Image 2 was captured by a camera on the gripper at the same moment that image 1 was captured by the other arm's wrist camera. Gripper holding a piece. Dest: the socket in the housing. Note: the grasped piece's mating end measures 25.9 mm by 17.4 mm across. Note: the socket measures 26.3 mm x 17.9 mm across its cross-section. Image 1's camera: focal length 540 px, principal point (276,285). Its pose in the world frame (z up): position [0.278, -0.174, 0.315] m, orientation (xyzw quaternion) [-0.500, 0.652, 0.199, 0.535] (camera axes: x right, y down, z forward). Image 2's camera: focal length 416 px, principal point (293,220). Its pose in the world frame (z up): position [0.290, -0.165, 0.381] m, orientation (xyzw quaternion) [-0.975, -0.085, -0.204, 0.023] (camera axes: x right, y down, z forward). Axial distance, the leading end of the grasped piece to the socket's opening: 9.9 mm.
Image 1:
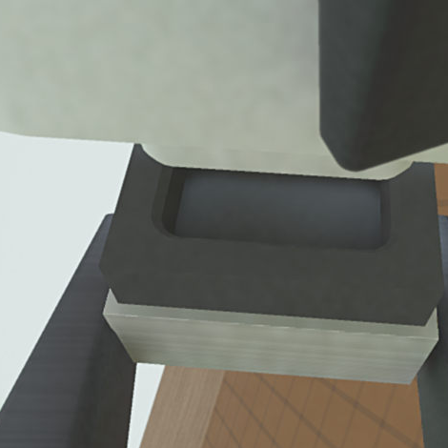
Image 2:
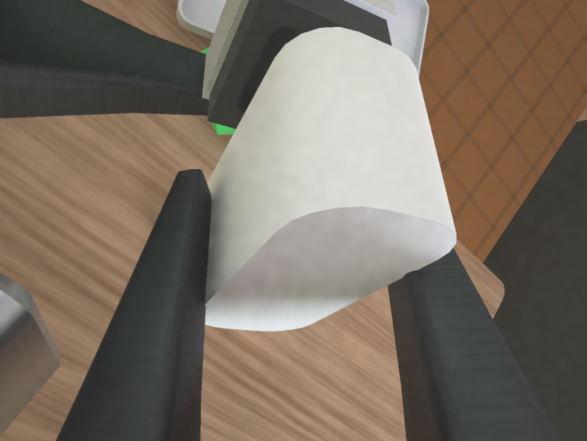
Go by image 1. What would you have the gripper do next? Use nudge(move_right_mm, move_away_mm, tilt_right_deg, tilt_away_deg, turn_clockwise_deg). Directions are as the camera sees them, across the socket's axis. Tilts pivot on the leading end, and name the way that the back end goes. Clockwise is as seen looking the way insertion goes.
nudge(-0.1, 0.1, 0, 0, 0)
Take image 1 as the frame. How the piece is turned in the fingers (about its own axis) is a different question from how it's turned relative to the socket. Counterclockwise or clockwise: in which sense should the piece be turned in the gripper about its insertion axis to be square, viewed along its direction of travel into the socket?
Counterclockwise
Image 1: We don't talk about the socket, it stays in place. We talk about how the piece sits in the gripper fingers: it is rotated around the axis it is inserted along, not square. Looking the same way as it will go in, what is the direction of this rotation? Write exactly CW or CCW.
CW
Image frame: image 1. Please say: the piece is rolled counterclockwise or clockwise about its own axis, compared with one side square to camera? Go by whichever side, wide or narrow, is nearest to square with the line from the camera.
clockwise
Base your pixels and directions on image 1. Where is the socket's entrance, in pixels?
(279,176)
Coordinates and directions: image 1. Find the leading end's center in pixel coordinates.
(281,111)
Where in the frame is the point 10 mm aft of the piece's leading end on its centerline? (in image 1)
(283,21)
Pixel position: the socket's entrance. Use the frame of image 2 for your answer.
(291,87)
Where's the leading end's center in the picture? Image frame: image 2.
(292,121)
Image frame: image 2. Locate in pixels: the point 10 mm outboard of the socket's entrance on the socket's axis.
(292,121)
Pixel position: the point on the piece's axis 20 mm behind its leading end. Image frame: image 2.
(295,202)
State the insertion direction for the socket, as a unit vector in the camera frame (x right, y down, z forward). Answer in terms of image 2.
[-0.03, -0.88, 0.47]
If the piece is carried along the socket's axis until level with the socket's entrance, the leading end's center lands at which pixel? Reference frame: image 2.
(290,87)
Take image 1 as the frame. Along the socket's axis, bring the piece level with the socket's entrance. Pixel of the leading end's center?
(280,176)
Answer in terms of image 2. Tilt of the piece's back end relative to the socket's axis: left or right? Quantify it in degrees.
0 degrees
